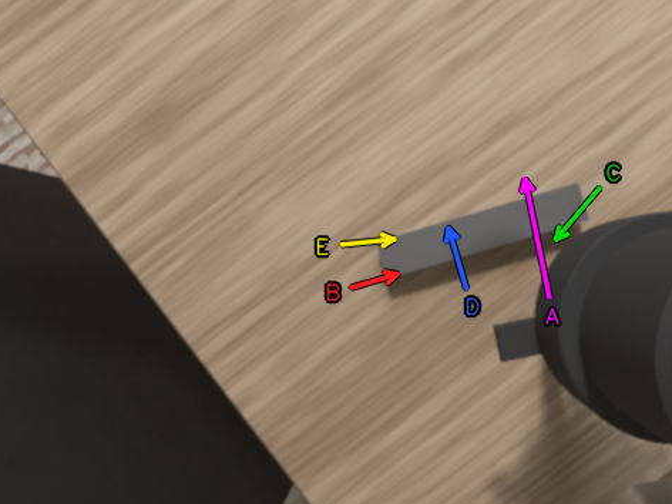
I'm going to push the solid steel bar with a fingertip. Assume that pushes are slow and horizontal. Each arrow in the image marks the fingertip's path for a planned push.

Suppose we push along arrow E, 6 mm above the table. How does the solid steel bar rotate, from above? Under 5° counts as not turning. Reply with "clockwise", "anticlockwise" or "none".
none
